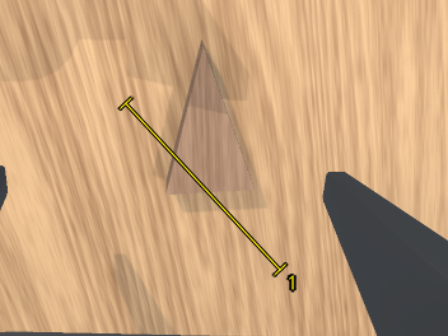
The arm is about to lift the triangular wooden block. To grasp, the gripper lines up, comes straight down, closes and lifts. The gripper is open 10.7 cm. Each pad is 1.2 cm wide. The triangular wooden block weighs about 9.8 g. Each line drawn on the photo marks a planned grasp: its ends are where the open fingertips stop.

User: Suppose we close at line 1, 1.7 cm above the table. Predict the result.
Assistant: The fingers miss it, and close on air.
